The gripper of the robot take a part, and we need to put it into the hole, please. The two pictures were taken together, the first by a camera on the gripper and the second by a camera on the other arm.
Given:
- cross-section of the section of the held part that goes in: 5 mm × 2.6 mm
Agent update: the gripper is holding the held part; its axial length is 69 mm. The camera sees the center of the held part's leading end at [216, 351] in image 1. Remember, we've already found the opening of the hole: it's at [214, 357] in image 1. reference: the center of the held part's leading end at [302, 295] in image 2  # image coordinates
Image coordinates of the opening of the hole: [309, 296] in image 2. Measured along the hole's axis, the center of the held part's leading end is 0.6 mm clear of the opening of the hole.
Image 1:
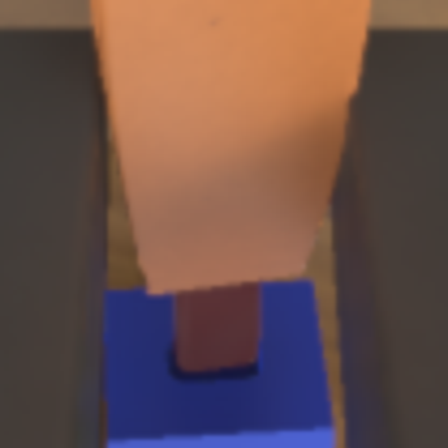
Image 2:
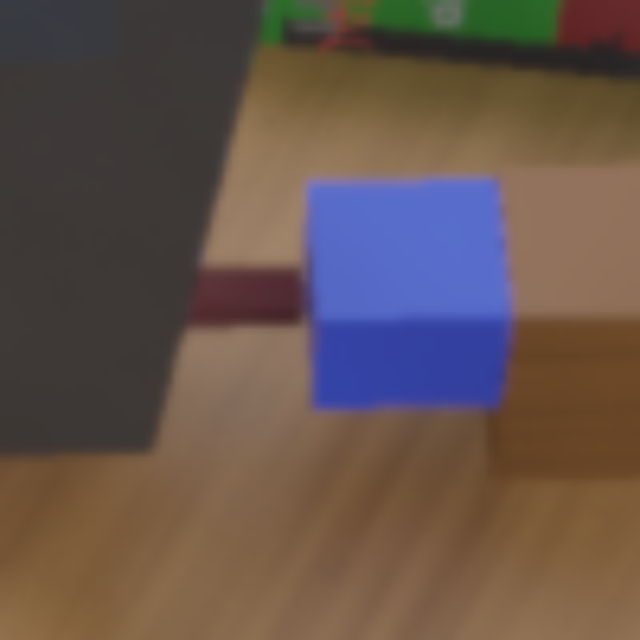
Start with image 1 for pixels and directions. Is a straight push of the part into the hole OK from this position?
No. Twist the part 6° clockwise, as seen from its rear end. Then slide it straight in.
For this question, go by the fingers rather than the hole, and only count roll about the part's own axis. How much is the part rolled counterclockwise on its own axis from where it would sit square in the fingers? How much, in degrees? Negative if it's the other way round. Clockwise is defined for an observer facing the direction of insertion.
9
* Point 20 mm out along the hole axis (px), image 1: [218, 136]
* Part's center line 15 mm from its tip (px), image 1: [218, 189]
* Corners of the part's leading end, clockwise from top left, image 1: [172, 339], [253, 328], [261, 363], [178, 374]
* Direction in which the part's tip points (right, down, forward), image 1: [0.00, 0.79, 0.61]
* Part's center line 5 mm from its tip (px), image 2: [236, 296]
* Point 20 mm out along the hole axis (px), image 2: [47, 301]
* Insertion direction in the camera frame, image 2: [1.00, -0.03, 0.07]
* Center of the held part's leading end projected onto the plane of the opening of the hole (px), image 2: [309, 295]
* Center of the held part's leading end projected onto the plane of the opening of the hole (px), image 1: [216, 357]
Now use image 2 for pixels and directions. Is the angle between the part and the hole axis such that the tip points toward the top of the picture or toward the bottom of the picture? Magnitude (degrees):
0°
